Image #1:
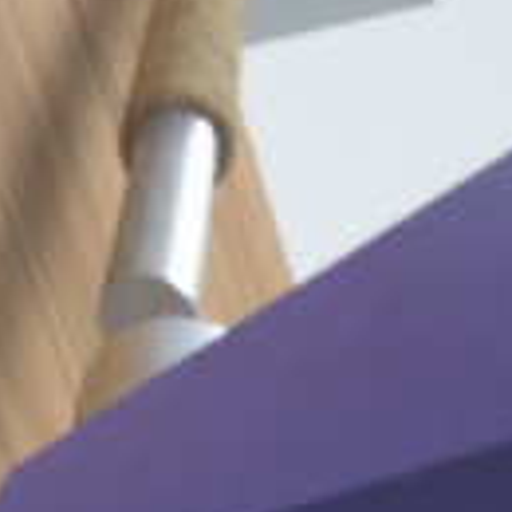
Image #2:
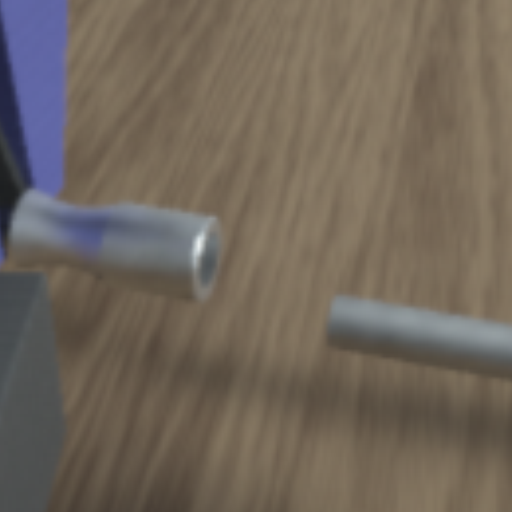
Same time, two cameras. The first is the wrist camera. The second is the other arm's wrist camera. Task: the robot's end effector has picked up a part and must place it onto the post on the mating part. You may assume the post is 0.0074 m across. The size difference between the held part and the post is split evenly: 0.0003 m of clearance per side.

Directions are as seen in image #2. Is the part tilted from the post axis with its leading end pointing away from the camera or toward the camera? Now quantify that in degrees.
0°
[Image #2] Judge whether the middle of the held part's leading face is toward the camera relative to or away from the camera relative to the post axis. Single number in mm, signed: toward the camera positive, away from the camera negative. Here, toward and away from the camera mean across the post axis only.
+0.4
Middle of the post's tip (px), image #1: (146, 319)
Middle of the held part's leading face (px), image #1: (177, 401)
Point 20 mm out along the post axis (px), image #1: (121, 463)
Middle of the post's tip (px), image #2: (333, 321)
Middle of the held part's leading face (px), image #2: (209, 260)
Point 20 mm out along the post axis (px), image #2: (196, 296)
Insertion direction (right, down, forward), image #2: [0.96, 0.17, -0.21]
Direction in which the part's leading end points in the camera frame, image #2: [0.96, 0.17, -0.21]
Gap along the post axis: 18.9 mm
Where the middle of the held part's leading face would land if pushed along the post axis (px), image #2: (339, 282)
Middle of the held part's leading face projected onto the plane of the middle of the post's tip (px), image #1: (193, 271)
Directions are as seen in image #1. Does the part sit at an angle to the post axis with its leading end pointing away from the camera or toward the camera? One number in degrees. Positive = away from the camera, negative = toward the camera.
0
